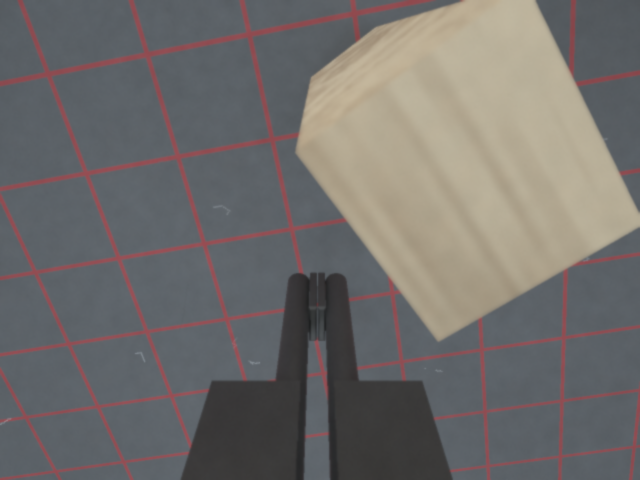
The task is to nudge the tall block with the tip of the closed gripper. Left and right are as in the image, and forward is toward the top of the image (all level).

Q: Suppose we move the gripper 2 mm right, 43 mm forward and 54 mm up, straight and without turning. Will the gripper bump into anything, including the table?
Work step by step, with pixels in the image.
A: Path of the gripper's tip: (317, 287) to (333, 195)
Height above the table: 13 mm to 67 mm
After 50 mm, a finger hits the tall block at (438, 339).
Answer: Yes
